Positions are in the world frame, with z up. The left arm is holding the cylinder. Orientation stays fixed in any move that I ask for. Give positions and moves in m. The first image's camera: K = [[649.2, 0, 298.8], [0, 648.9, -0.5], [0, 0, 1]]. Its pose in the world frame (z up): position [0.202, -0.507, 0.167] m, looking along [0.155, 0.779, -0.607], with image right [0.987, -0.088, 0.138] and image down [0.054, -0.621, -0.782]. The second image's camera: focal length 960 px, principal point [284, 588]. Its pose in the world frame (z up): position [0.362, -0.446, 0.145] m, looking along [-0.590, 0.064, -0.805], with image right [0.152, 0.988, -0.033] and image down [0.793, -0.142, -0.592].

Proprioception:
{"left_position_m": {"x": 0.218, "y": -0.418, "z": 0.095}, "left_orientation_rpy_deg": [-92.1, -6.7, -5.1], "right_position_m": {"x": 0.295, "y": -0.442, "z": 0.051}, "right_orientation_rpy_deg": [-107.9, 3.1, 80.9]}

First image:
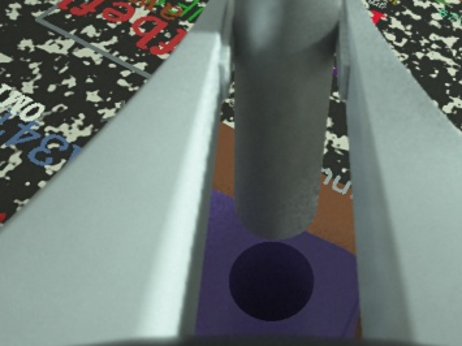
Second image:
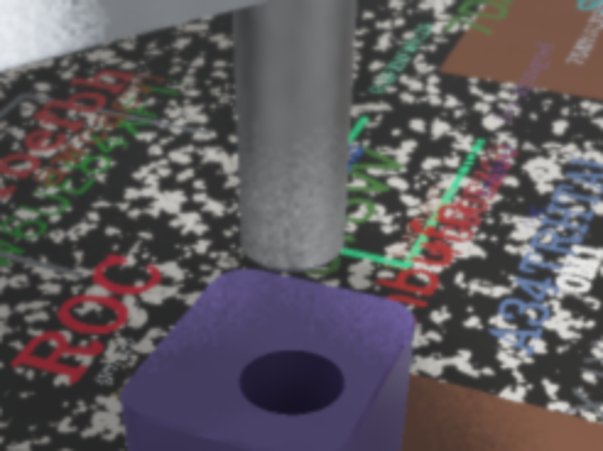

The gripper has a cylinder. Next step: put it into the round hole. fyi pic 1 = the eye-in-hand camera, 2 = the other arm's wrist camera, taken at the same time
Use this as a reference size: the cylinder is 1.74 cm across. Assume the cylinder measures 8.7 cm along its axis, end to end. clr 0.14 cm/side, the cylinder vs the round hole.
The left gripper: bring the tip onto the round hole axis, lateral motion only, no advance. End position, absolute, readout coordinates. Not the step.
{"x": 0.218, "y": -0.418, "z": 0.095}
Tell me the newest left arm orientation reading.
[-92.1, -6.7, -5.1]
